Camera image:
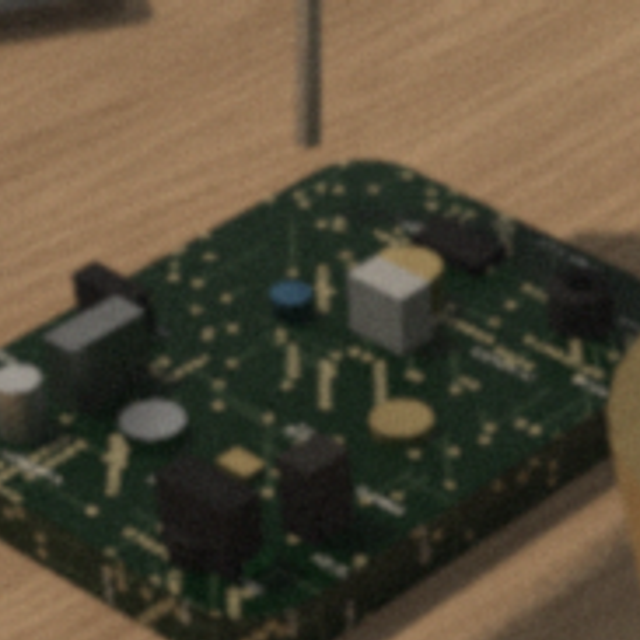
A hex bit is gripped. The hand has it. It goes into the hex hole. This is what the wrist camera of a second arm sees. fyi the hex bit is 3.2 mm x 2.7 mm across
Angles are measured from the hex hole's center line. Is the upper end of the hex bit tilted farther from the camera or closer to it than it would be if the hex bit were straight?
farther

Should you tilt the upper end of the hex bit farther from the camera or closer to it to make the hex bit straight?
closer

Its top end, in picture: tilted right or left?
right

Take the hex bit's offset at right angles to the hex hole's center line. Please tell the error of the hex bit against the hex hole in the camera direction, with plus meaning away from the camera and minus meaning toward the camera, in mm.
+24.8 mm

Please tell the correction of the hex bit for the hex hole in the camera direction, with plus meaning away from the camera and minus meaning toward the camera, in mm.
-24.8 mm

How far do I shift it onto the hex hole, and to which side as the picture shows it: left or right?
29.5 mm to the right
